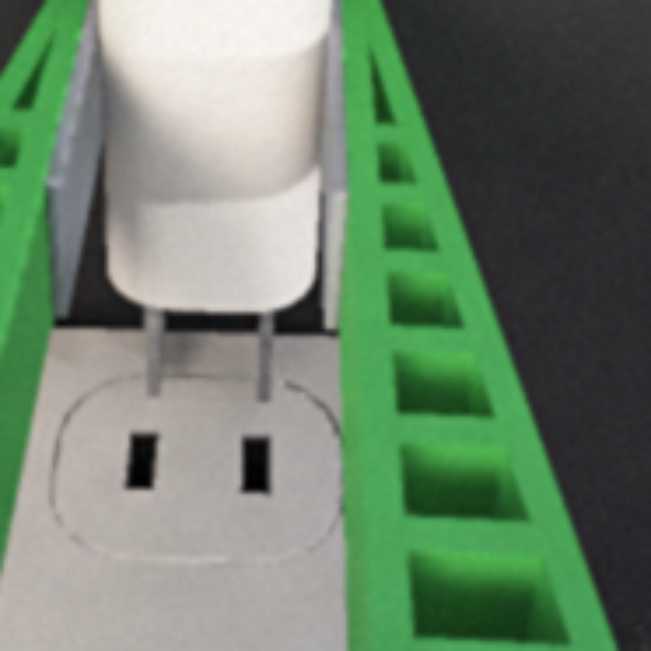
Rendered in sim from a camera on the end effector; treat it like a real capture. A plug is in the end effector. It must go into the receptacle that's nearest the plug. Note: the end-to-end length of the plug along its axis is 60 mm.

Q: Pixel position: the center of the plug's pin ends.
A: (210, 381)

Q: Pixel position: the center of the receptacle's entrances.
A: (198, 462)

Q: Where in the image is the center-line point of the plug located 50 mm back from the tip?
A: (214, 21)

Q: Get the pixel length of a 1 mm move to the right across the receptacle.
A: 9.0

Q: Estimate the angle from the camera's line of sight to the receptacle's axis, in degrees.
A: 41°

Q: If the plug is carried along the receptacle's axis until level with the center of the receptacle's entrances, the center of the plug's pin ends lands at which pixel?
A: (210, 390)

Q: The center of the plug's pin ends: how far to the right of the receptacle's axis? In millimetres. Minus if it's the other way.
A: +1.2

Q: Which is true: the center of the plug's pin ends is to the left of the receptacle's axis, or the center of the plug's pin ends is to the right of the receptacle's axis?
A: Right

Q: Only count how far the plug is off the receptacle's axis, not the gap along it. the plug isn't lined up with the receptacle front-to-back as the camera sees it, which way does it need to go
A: forward, toward the camera

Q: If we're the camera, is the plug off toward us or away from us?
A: away from us

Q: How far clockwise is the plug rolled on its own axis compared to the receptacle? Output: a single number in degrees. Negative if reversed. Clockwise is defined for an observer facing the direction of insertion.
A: +1

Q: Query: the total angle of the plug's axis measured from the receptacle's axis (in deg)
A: 0°
